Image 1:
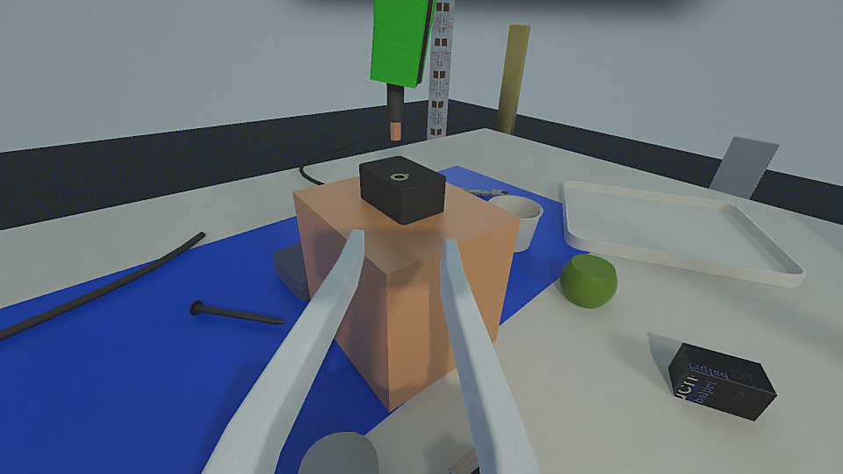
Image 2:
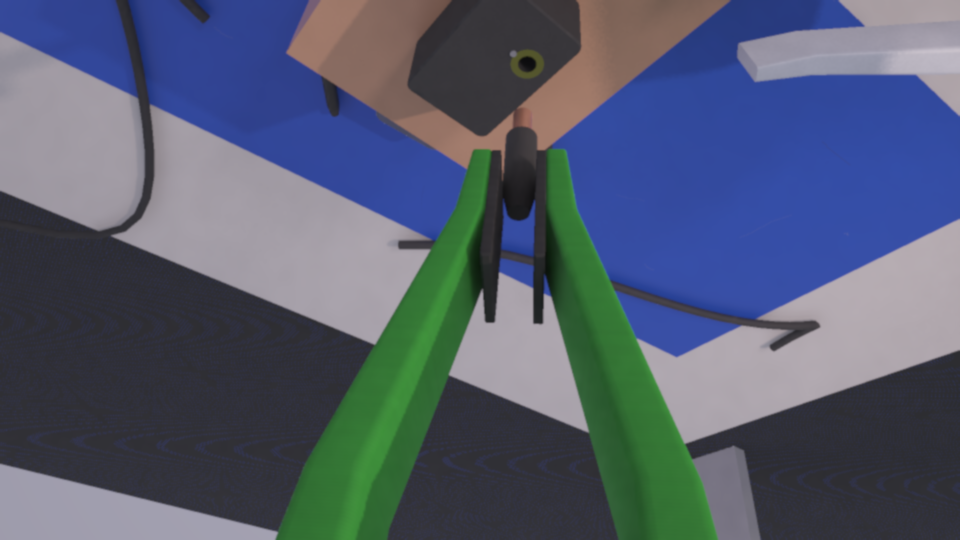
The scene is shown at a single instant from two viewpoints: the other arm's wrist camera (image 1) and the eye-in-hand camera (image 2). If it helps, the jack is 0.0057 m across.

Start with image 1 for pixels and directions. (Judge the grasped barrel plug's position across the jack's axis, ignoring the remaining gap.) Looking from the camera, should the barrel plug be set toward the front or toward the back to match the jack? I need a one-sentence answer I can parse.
It should be set toward the front.
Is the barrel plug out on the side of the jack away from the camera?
Yes
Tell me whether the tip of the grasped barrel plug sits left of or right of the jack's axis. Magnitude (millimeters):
left, 2.0 mm
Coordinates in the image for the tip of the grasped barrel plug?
x=395, y=140
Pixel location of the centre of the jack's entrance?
x=399, y=177
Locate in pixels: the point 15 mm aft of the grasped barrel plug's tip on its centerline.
x=395, y=111
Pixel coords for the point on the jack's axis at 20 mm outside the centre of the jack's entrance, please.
x=399, y=142
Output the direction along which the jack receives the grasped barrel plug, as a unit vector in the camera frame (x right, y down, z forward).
[-0.03, 0.86, 0.51]
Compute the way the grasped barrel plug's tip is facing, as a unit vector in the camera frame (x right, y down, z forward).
[-0.03, 0.86, 0.52]
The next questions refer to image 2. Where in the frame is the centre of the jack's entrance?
x=527, y=64
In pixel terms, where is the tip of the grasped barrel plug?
x=522, y=113
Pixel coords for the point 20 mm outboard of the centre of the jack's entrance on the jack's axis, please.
x=525, y=106
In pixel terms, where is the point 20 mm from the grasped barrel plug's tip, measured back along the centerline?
x=520, y=161
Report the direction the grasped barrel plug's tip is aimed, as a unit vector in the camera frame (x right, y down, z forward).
[0.07, -0.79, 0.61]
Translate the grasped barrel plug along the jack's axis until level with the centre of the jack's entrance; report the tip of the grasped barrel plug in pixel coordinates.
x=524, y=70
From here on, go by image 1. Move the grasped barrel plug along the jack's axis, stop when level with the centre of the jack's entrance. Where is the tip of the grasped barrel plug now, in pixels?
x=395, y=176
